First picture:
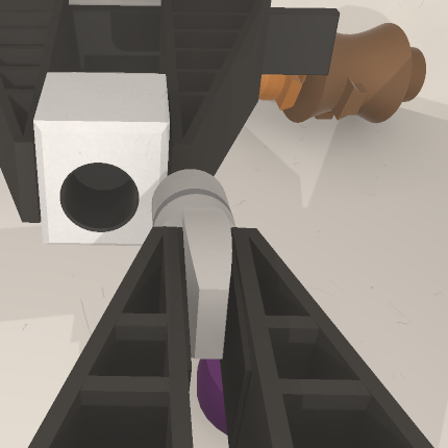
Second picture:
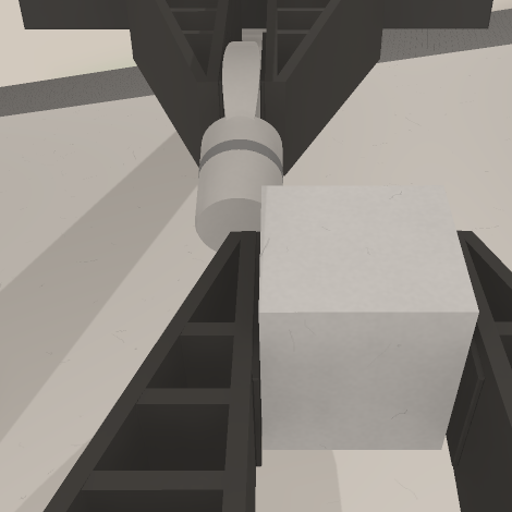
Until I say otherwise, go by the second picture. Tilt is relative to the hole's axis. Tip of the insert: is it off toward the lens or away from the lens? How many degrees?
Away from the lens, 8.2°
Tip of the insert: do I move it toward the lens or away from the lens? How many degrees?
Toward the lens, 8.2°
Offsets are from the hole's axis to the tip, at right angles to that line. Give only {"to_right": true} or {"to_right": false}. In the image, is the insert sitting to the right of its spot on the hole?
{"to_right": false}
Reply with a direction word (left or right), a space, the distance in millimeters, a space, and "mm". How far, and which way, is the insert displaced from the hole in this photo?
left 16.7 mm
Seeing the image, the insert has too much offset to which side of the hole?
The left
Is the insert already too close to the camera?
Yes
